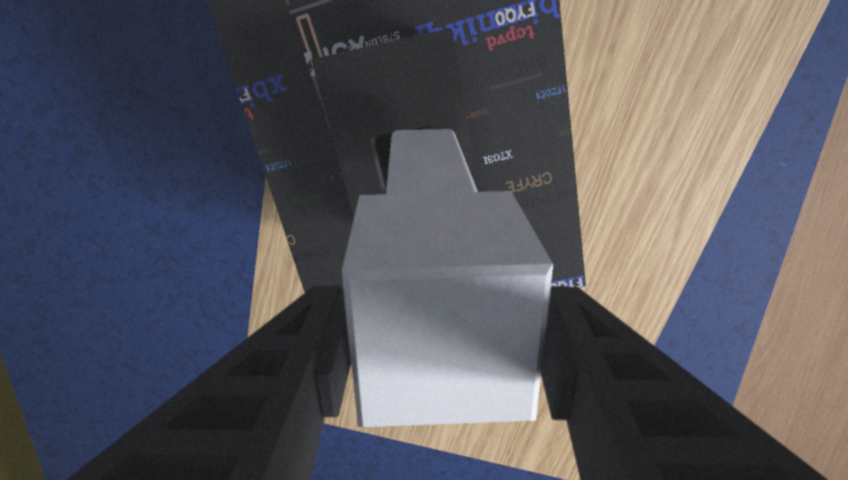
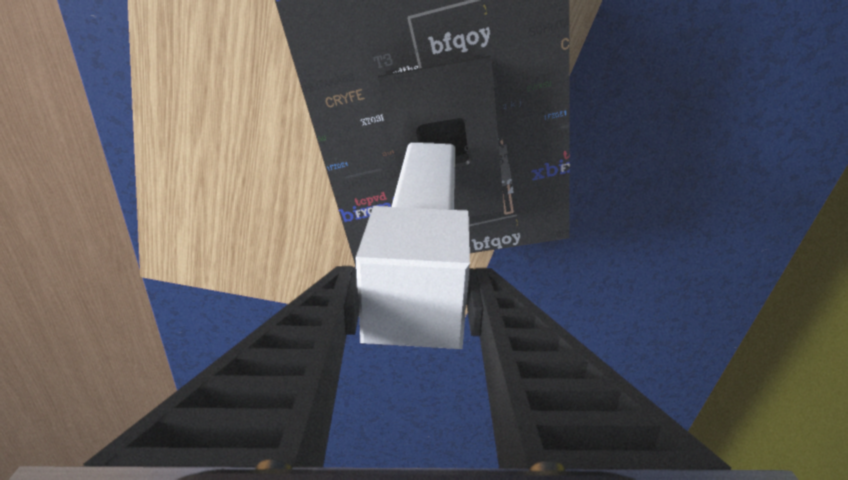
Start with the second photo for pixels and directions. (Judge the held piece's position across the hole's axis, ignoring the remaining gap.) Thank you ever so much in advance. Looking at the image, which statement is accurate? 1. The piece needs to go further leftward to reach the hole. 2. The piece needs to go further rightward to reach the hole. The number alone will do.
2

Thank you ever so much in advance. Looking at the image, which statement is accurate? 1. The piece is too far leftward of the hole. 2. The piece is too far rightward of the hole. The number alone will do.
1

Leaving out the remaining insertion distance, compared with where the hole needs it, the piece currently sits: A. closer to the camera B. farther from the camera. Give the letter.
B

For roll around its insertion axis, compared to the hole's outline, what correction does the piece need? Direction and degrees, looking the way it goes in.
Counterclockwise 10.8°

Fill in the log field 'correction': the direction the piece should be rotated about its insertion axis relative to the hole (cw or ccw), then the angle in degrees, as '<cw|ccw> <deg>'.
ccw 10.8

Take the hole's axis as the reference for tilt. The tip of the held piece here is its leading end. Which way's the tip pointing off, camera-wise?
Away from the camera.

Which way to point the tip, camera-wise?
Toward the camera.

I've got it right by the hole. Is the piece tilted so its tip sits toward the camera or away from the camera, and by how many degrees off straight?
Tip away from the camera, 4.1°

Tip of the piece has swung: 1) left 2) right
2
